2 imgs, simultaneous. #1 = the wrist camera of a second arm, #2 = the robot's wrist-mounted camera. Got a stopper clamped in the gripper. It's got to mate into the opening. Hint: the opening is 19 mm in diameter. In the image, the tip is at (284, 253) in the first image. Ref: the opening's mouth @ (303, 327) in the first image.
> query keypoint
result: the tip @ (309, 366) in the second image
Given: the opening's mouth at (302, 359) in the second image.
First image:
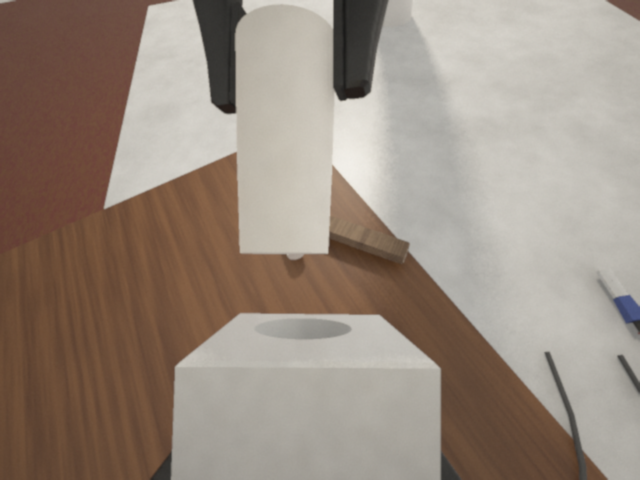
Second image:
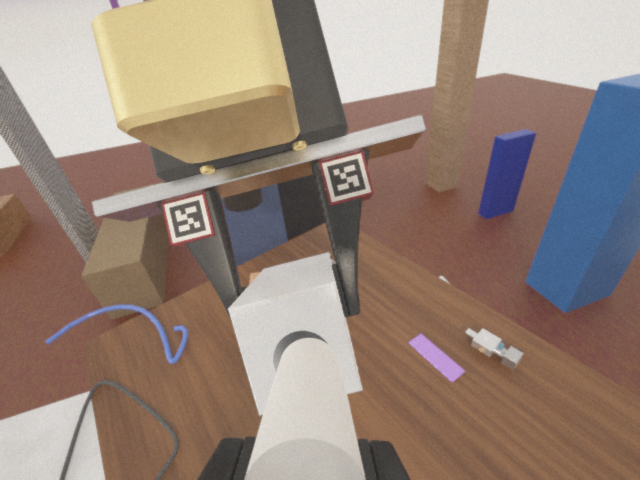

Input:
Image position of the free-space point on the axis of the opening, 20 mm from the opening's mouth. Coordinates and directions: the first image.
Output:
(305, 225)
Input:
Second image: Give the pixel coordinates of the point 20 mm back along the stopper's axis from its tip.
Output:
(307, 411)
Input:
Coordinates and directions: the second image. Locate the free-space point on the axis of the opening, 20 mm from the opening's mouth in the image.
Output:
(299, 394)
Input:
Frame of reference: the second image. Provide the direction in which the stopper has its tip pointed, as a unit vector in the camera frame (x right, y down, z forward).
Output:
[-0.02, -0.11, 0.99]
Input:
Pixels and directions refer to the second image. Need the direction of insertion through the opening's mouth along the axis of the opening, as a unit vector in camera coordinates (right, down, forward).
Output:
[0.00, -0.10, 1.00]
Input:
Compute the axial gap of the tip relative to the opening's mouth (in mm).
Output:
14
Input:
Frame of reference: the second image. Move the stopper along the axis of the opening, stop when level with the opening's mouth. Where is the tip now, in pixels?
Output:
(310, 344)
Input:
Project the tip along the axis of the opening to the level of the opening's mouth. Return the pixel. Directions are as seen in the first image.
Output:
(282, 331)
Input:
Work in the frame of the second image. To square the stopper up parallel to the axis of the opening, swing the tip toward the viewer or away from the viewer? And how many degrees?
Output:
0°
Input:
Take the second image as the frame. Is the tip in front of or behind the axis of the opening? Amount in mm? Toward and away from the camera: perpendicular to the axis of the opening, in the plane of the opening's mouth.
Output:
5 mm in front
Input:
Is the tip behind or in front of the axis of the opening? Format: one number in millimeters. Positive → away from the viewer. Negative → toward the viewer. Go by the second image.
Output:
-5
